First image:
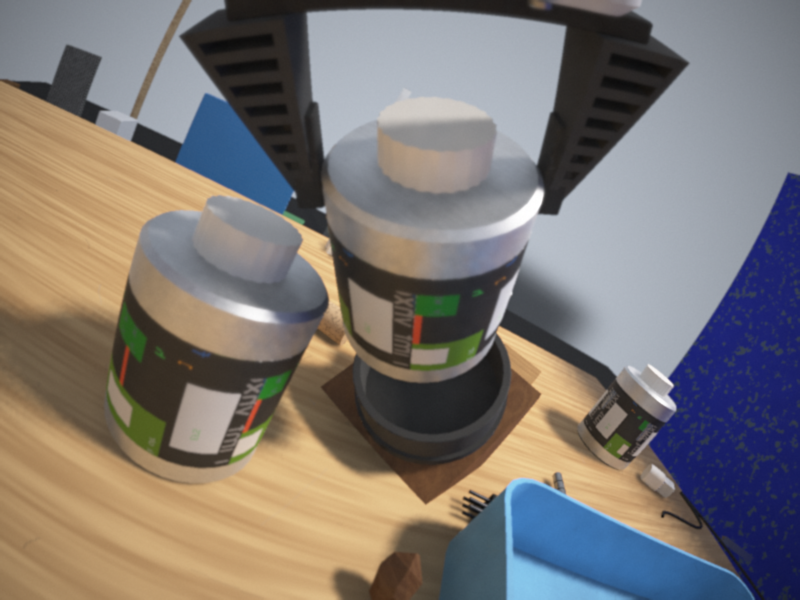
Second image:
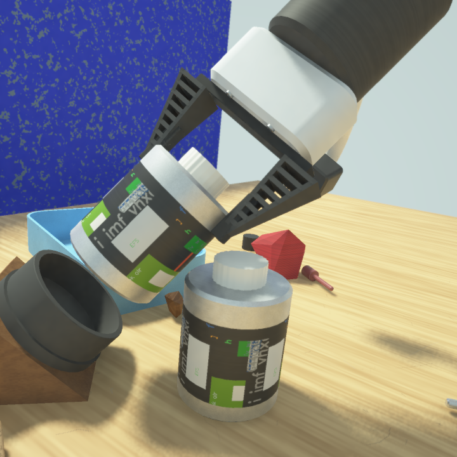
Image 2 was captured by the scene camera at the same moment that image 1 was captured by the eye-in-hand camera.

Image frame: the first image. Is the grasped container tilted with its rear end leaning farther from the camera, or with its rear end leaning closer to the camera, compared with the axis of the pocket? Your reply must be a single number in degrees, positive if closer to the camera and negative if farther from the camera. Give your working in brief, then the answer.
If it were straight, the grasped container would be seen about 36° from end-on
It's seen about 36° from end-on
Its rear end leans 36 - 36 = 0°
=> 0
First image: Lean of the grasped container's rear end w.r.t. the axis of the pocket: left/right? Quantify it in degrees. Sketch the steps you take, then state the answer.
Leading end at [420, 315]
50 mm back along its center line: [429, 219]
If it were straight, that would be at [418, 220]
The difference has a component of 10.7 px right
At about 3.26 px/mm, that's 10.7 / 3.26 = 3.3 mm
Its rear end leans asin(3.3 / 50) = 4° that way, so its leading end points left
=> right, 4°
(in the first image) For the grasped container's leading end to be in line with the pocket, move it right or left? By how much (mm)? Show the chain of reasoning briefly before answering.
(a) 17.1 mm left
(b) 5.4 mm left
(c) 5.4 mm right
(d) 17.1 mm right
Leading end at [420, 315], pocket at [432, 366]
Gap along the axis ≈ 26.8 mm
Pushed straight in, it lands at [420, 349]
Its miss has a component of 12.1 px left
Scale that way ≈ 2.24 px/mm
Offset = 12.1 / 2.24 = 5.4 mm
=> c
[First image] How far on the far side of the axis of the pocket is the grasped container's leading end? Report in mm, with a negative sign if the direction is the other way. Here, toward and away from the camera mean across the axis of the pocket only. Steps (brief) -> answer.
The first image: leading end at [420, 315], pocket at [432, 366]
The second image: leading end at [110, 267], pocket at [81, 292]
Let g be the gap along the axis, d the offset away from the first image's camera, and s the offset to the right in the first image
s ≈ -5.4 mm
In the first image it looks 20.0 mm out along the axis: 0.48 g + 0.88 d + 0.03 s = 20.0
In the second image it looks 20.8 mm out along the axis: 0.92 g - 0.33 d + 0.2 s = 20.8
Solving: g = 26.8 mm, d = 8.3 mm
=> 8.3
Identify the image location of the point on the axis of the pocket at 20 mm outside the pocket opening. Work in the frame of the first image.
[433, 342]
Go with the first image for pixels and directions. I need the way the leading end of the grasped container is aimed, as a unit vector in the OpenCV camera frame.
[0.00, 0.62, 0.79]
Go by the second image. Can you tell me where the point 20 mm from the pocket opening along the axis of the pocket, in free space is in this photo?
[105, 271]
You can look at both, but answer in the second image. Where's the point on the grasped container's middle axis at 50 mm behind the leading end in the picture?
[170, 207]
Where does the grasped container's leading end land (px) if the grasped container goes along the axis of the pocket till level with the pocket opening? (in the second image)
[76, 297]
